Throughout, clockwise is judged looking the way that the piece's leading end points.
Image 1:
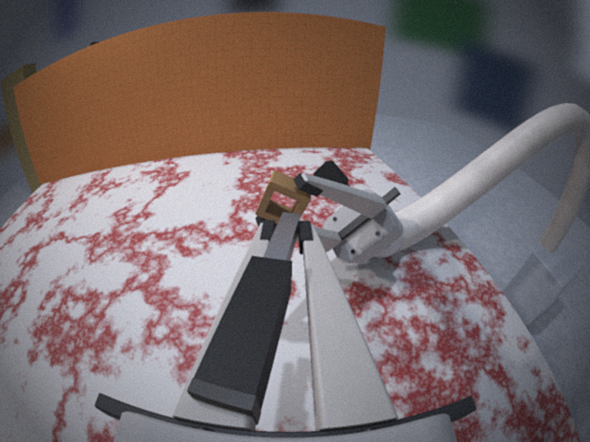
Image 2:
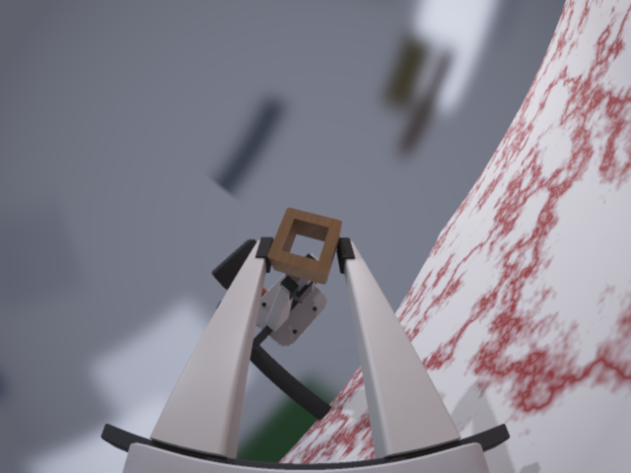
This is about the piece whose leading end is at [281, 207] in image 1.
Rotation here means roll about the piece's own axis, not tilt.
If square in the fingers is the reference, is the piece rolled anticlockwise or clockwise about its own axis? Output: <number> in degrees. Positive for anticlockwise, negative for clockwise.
-17
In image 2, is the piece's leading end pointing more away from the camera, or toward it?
away
